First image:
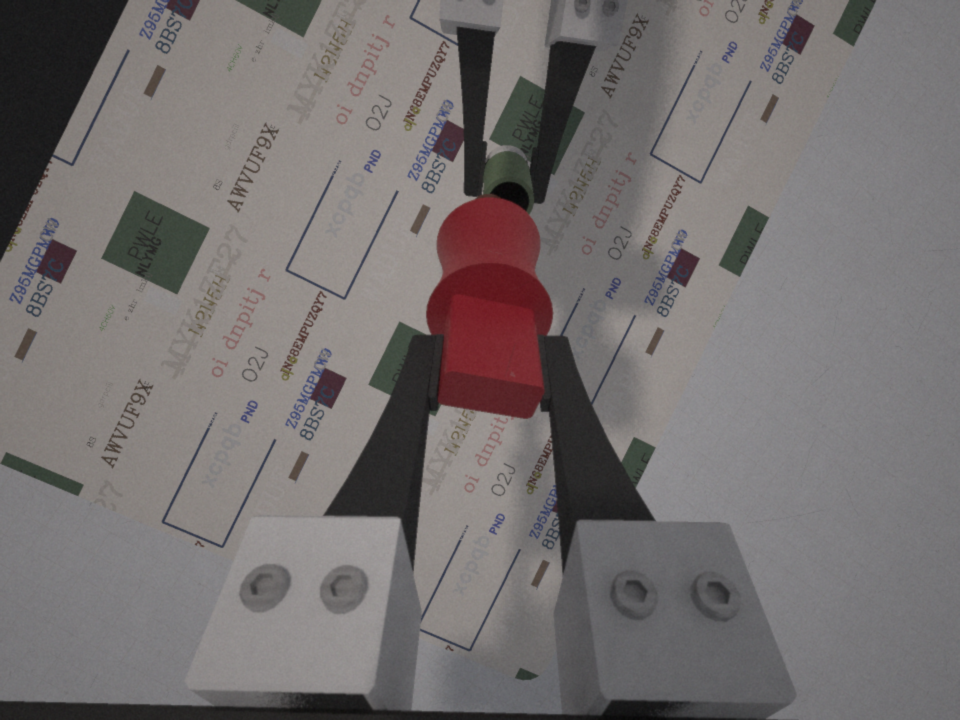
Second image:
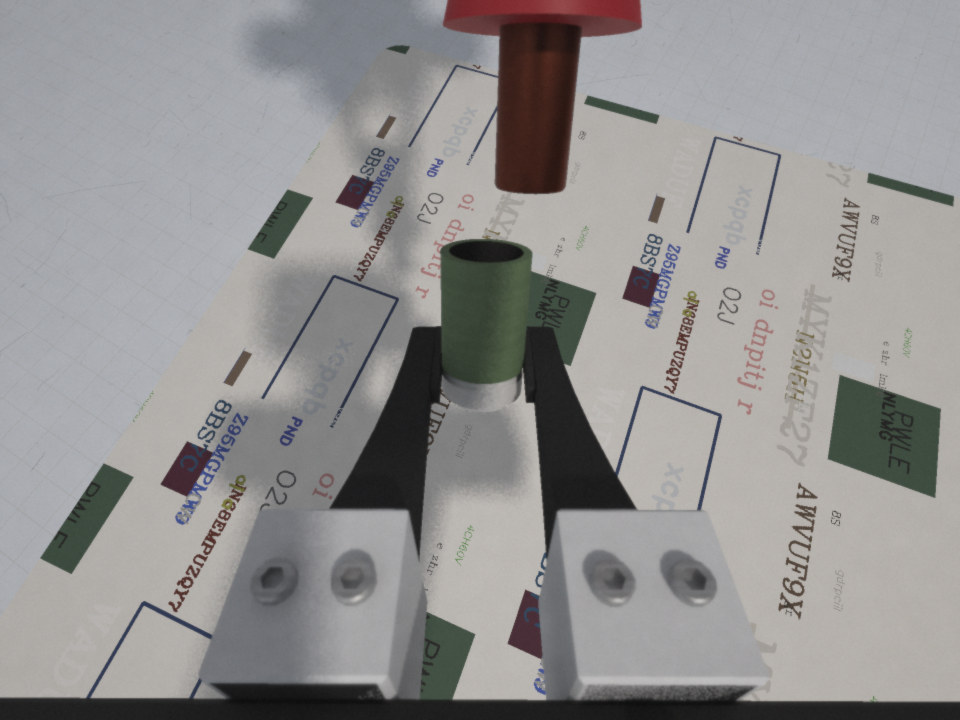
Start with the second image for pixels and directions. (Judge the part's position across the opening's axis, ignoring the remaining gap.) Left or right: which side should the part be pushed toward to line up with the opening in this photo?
left
